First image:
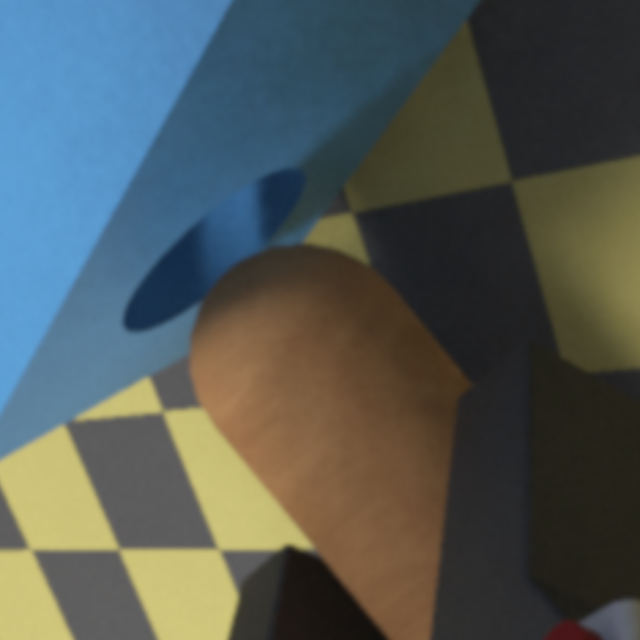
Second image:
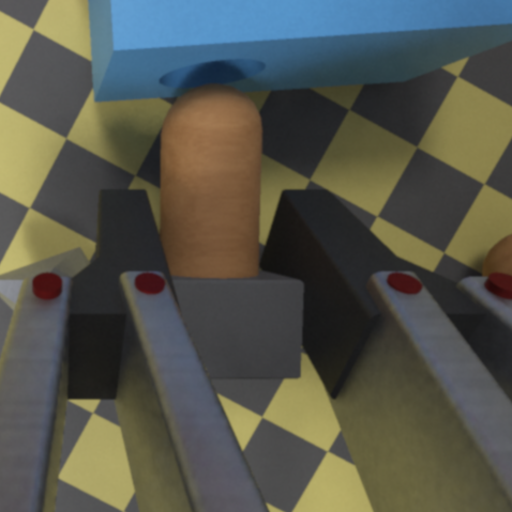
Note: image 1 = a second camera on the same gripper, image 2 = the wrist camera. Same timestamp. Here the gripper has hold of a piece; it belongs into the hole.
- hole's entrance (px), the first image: (216, 252)
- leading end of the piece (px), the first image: (233, 270)
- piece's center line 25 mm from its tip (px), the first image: (412, 489)
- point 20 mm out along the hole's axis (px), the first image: (367, 419)
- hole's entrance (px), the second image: (210, 74)
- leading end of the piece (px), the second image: (211, 85)
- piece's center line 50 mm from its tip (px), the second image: (206, 324)
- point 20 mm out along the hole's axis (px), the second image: (215, 172)
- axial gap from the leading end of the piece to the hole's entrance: 2.2 mm
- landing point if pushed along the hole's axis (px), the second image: (210, 74)
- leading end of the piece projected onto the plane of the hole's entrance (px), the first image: (216, 252)
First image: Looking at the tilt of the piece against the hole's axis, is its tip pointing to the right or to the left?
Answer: right
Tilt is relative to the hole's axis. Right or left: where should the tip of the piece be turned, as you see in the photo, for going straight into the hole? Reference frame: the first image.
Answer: left
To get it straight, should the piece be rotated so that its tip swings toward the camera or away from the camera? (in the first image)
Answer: Away from the camera
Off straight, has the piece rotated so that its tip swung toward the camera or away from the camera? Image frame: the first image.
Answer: Toward the camera
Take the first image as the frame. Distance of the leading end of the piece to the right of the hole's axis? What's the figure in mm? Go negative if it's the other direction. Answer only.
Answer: 0.0
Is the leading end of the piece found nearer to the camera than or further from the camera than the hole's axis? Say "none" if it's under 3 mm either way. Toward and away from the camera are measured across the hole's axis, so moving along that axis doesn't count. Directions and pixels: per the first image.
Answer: none
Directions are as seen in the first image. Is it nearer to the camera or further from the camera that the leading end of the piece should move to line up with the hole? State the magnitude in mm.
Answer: 0.0 mm
